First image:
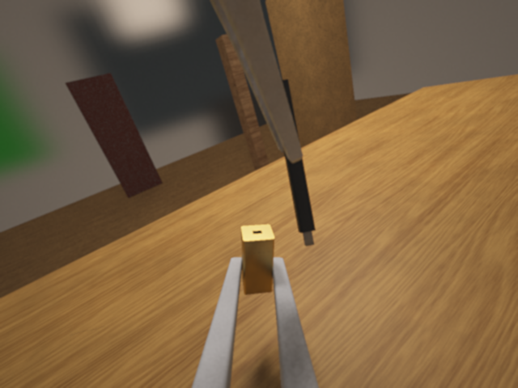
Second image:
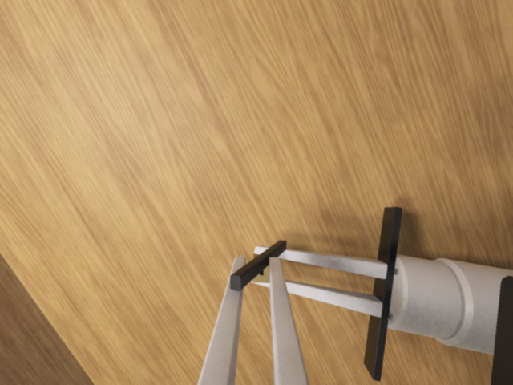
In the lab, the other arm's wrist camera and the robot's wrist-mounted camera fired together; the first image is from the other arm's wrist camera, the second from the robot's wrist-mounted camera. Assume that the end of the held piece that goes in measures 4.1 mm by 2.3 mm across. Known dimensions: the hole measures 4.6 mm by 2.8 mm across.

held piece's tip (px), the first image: (309, 245)
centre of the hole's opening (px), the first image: (257, 232)
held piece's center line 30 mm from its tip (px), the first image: (298, 183)
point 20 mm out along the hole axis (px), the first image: (257, 198)
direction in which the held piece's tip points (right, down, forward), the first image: [0.18, 0.98, 0.02]
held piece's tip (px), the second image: (285, 242)
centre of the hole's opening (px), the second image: (261, 271)
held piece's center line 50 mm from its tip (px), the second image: (259, 263)
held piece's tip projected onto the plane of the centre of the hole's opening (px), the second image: (285, 242)
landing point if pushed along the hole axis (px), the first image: (309, 248)
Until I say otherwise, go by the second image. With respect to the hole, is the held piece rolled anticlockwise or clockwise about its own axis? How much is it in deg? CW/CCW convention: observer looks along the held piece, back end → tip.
Unclear from this view: probably between 14.0 degrees clockwise and 30.0 degrees anticlockwise. A closer look or another angle would help.
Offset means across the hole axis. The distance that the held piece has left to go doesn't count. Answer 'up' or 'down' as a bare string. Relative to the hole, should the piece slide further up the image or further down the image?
down
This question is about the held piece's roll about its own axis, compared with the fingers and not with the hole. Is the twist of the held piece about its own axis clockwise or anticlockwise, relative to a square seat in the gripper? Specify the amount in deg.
Hard to tell from this view: somewhere between 26.0 degrees clockwise and 17.0 degrees anticlockwise. A closer look or another angle would help.
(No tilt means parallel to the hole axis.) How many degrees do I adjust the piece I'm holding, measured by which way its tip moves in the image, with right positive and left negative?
-24.1°
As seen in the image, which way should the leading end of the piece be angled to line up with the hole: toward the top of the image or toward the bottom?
bottom
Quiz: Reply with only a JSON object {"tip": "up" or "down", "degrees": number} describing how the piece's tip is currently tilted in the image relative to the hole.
{"tip": "up", "degrees": 7.3}
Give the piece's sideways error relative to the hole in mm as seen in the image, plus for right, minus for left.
+18.2 mm
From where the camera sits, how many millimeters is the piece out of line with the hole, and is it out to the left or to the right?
18.2 mm, to the right
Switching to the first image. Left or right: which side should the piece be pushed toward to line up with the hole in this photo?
left
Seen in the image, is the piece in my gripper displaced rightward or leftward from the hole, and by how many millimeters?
Rightward, 26.5 mm
